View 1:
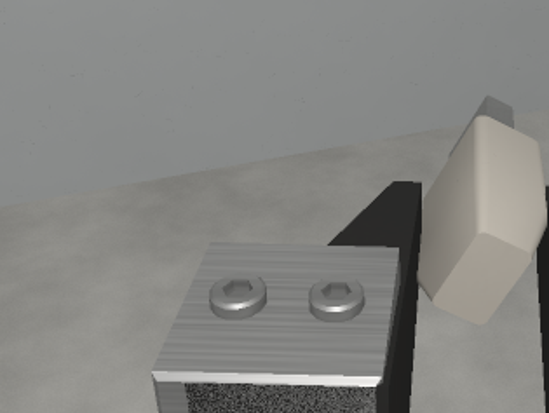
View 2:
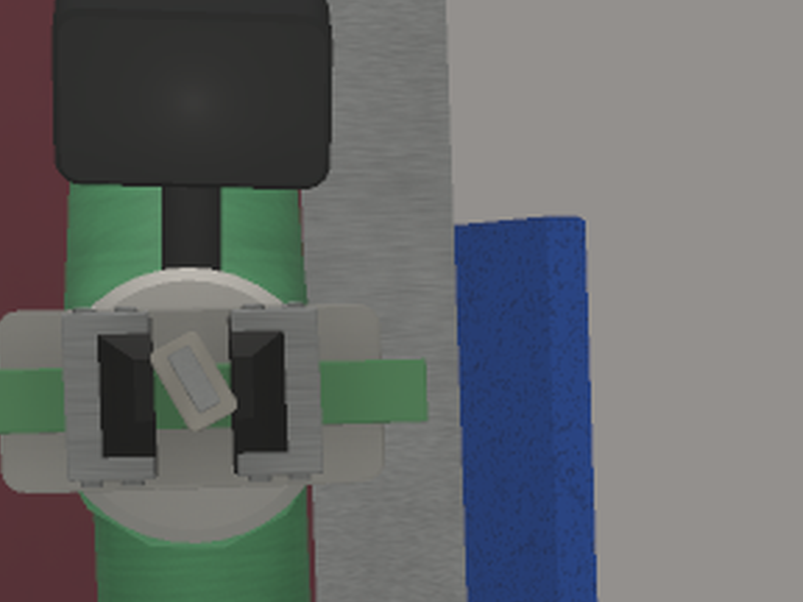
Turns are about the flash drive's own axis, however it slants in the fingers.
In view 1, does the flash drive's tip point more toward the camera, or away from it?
Away
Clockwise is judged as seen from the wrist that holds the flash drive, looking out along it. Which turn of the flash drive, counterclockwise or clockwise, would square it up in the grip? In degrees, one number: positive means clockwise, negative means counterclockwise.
-27
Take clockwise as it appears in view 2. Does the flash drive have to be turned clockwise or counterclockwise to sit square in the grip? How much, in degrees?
Clockwise, 27°
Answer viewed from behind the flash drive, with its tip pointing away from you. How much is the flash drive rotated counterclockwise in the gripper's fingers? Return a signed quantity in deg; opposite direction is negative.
-27
